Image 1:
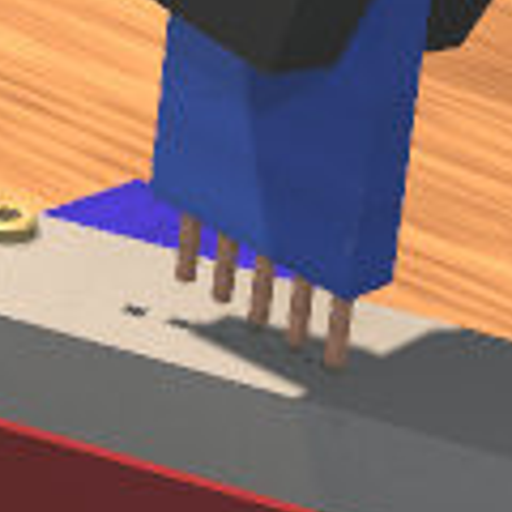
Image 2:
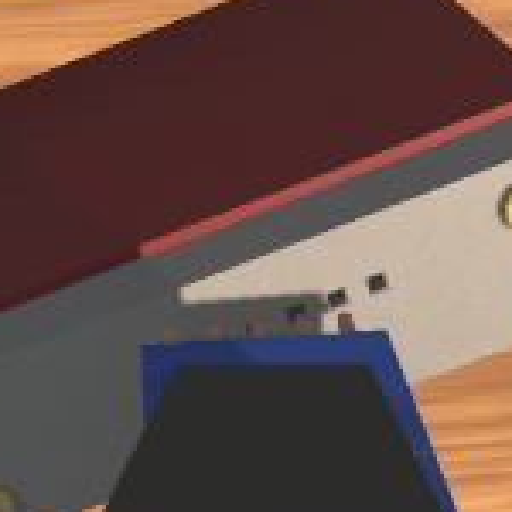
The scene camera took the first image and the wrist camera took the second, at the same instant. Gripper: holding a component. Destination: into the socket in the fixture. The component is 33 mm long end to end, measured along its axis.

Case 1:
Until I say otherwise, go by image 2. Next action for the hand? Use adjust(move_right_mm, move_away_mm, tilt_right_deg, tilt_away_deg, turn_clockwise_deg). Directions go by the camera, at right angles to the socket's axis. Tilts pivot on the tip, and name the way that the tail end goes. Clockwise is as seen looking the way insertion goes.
adjust(3.3, 2.2, 4, 1, -18)
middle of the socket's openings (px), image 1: [225, 334]
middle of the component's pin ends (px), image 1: [258, 320]
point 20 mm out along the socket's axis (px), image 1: [240, 74]
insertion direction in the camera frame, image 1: [0.01, 0.94, 0.33]
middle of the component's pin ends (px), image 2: [256, 324]
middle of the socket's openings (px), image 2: [297, 315]
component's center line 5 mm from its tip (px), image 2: [263, 353]
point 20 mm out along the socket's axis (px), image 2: [351, 441]
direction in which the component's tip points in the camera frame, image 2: [-0.11, -0.46, 0.88]
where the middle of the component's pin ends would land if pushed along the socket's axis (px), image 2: [250, 308]
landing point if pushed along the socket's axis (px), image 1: [256, 357]
